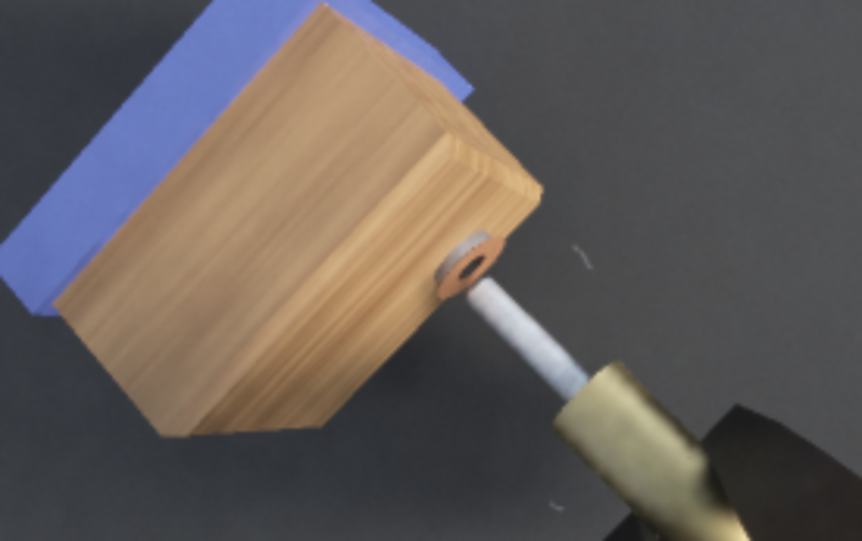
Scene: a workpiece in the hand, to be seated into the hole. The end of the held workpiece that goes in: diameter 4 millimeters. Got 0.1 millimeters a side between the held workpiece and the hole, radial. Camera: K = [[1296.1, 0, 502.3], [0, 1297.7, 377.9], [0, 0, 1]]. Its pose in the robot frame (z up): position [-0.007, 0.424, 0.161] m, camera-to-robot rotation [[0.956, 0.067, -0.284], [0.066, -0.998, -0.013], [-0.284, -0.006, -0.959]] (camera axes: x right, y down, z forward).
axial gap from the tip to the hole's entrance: 2.1 mm
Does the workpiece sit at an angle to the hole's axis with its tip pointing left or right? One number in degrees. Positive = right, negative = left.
-2
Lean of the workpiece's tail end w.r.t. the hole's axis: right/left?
right
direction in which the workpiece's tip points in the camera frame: [-0.69, -0.69, 0.20]
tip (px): (475, 286)
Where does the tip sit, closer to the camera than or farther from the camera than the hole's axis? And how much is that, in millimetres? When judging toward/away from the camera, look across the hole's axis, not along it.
closer, 0.3 mm
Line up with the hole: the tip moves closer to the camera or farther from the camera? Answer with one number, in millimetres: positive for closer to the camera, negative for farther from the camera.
-0.3
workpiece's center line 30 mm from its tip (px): (661, 471)
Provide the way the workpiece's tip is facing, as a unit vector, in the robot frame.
[-0.77, 0.64, 0.00]
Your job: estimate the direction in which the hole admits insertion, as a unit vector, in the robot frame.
[-0.74, 0.68, 0.00]
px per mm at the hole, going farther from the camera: 2.4
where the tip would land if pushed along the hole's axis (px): (463, 273)
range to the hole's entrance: 15.1 cm
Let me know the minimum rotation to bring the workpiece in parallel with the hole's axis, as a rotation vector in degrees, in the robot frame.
[0, 0, -2]
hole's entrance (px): (471, 267)
